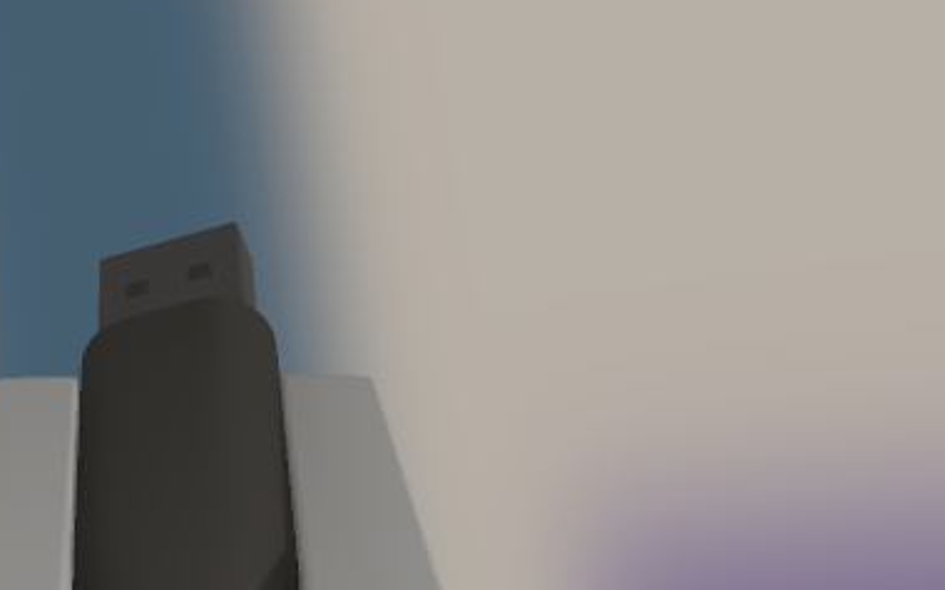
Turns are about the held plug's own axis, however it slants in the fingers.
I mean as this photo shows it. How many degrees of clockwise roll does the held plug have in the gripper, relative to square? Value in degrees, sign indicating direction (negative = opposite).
-18
